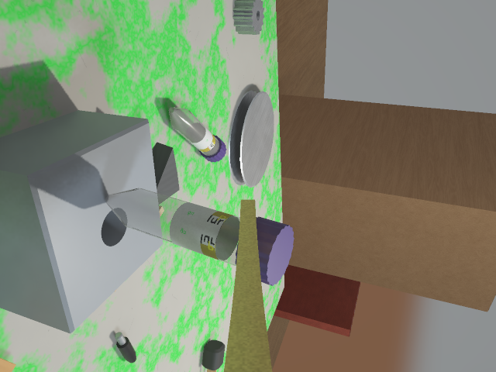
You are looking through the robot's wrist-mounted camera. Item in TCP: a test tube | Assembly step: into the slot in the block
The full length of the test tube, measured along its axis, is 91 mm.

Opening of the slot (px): (114, 227)
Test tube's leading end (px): (109, 199)
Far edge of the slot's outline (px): (126, 229)
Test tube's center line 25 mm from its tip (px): (148, 212)
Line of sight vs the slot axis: 54 degrees
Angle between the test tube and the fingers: 60 degrees
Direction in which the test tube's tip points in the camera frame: [-0.87, -0.22, 0.45]
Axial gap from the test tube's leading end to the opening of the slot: 1.4 mm
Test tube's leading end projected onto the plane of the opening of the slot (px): (106, 198)
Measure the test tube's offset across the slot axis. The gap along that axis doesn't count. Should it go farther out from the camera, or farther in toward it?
Farther out from the camera, 11.7 mm.
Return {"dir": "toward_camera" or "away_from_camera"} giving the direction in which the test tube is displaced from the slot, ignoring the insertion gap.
{"dir": "toward_camera"}
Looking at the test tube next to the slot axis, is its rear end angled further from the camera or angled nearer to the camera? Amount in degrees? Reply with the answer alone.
Nearer, 7 degrees
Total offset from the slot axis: 17.1 mm
